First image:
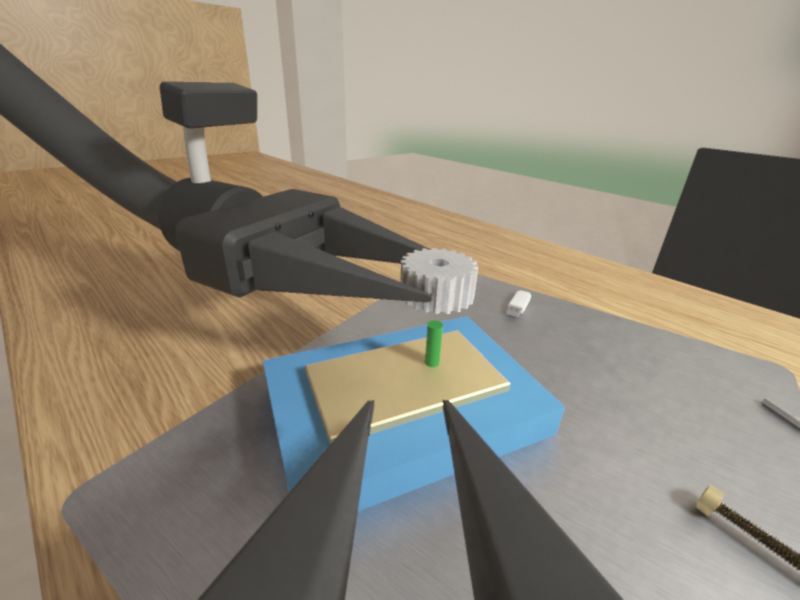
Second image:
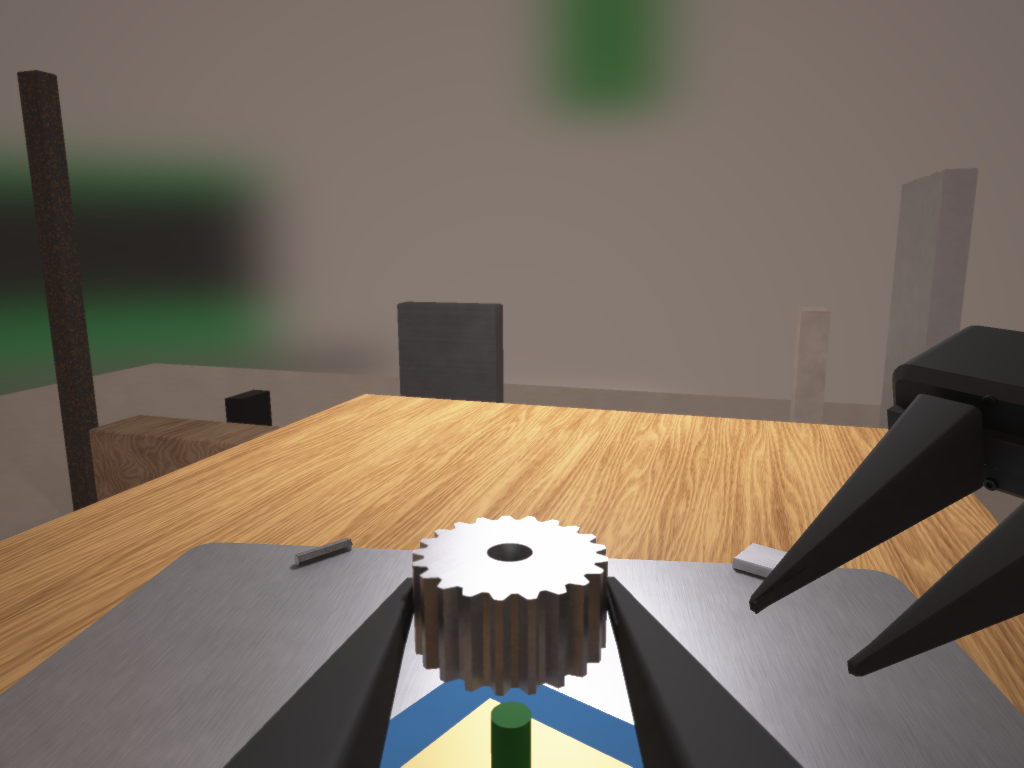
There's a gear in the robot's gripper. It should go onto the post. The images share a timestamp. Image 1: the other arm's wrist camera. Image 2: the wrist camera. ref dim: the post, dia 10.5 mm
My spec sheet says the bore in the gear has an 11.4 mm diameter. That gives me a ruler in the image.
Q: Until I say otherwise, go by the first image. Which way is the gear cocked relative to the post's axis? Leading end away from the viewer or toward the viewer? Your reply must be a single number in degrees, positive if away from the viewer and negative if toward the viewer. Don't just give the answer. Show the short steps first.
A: Leading end at (436, 295)
20 mm back along its center line: (439, 266)
If it were straight, that would be at (439, 266)
The difference has a component of 0.0 px away from the viewer
At about 0.67 px/mm, that's 0.0 / 0.67 = 0.0 mm
Its top leans asin(0.0 / 20) = 0° that way
Answer: 0
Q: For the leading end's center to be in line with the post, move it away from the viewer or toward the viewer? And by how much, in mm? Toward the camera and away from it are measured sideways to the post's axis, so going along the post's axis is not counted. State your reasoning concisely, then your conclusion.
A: The first image: leading end at (436, 295), post at (435, 324)
The second image: leading end at (510, 637), post at (510, 714)
Let g be the gap along the axis, d the offset away from the first image's camera, and s the offset to the right in the first image
s ≈ -0.8 mm
In the first image it looks 18.6 mm out along the axis: 0.84 g + 0.54 d = 18.6
In the second image it looks 0.0 mm across the axis (right is positive): -0.93 d - 0.37 s = 0.0
Solving: g = 21.9 mm, d = 0.3 mm
Answer: toward, 0.3 mm
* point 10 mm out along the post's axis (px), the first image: (436, 311)
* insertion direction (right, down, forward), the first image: [-0.04, 0.88, 0.48]
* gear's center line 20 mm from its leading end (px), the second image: (509, 561)
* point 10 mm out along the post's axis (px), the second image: (510, 678)
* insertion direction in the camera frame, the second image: [0.00, 0.98, 0.20]
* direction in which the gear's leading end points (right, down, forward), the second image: [0.00, 0.98, 0.20]
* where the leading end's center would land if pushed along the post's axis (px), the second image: (510, 716)
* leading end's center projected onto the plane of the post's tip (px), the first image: (434, 324)
